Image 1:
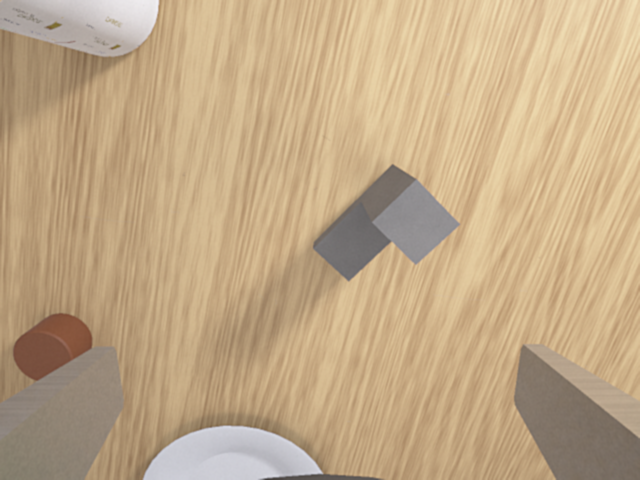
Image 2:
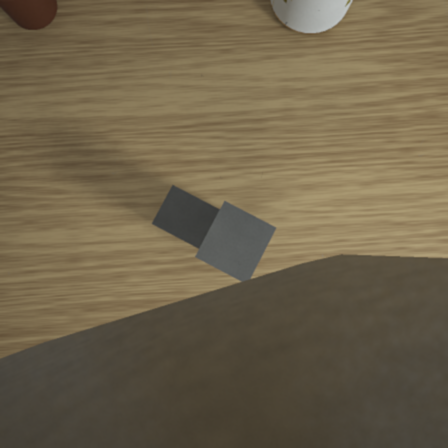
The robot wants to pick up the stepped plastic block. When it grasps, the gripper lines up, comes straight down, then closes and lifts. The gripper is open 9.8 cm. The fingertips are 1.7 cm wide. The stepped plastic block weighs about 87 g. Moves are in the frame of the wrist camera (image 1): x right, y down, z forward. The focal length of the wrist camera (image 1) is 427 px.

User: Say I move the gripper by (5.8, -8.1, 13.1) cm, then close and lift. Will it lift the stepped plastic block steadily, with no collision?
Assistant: No.

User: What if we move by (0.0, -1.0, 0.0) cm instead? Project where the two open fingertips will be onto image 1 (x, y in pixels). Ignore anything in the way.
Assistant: (120, 336) and (517, 334)

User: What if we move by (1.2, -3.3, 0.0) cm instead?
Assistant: (169, 242) and (566, 240)

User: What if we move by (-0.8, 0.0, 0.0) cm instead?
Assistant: (86, 375) and (483, 373)

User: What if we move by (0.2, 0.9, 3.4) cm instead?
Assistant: (177, 369) and (476, 367)
